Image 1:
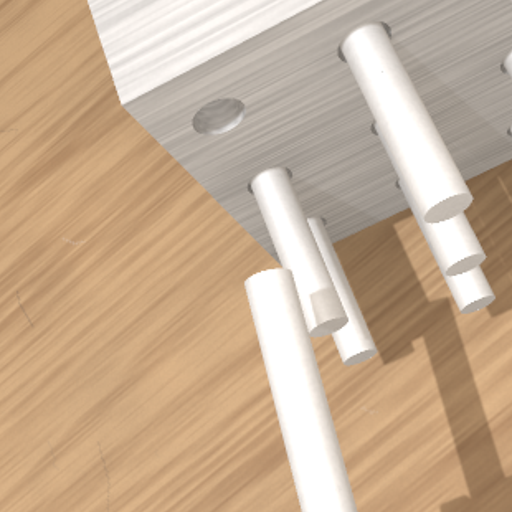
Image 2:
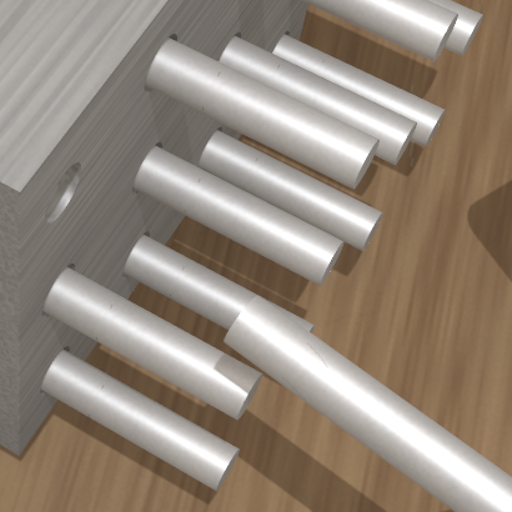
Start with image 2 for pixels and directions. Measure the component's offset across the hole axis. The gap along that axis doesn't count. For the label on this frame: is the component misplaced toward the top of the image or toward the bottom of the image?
Bottom
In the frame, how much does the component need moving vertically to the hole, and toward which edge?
3.9 mm, toward the top edge
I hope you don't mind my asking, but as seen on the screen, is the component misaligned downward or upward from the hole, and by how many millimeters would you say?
Downward, 3.9 mm
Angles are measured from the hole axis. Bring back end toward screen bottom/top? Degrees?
Toward screen top, 8°
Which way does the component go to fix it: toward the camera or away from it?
Toward the camera, 1.3 mm.
